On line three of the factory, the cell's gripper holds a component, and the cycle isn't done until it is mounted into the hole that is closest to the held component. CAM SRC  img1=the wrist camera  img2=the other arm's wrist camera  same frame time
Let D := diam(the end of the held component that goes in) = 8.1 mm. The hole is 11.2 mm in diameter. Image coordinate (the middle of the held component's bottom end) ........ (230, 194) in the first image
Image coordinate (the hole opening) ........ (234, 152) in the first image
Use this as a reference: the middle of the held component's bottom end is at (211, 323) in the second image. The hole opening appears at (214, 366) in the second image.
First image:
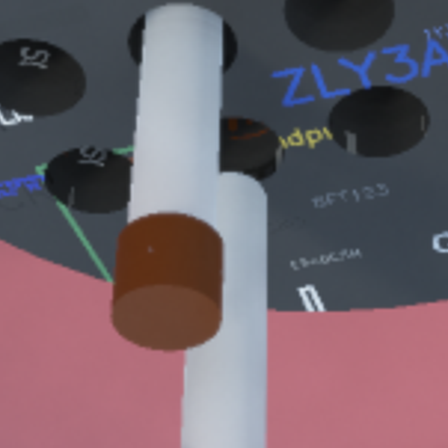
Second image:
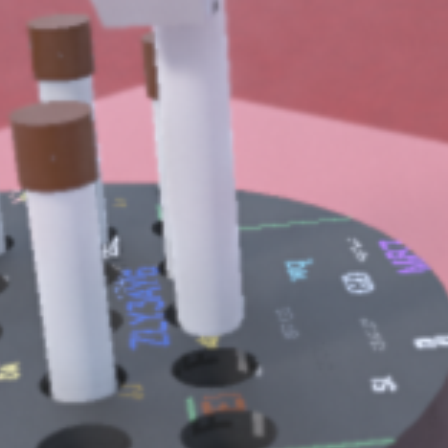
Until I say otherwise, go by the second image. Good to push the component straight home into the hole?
Yes. It's lined up and straight, so push it straight in.
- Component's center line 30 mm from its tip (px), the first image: (224, 430)
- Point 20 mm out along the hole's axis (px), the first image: (230, 294)
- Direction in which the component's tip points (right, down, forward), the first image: [-0.04, -0.78, 0.63]
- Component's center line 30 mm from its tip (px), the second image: (194, 87)
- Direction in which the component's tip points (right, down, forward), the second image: [0.08, 0.92, 0.39]
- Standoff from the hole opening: 6.3 mm
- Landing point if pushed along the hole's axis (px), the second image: (214, 367)
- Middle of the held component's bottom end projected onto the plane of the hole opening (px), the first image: (231, 152)
